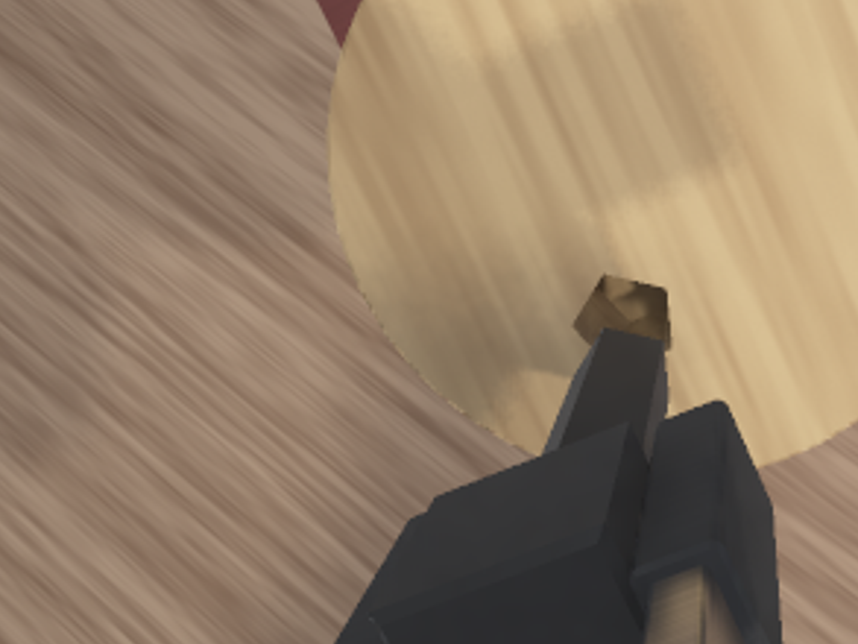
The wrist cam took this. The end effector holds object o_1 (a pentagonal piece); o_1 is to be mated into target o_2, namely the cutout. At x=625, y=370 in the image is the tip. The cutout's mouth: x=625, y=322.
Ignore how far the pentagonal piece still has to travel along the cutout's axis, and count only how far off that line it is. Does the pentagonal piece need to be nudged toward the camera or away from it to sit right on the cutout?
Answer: Toward it

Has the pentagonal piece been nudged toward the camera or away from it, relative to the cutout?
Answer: Away from it
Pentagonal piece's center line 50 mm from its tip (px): x=573, y=556
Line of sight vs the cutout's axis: 20 degrees
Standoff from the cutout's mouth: 11 mm
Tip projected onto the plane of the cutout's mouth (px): x=632, y=344
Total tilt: 0 degrees
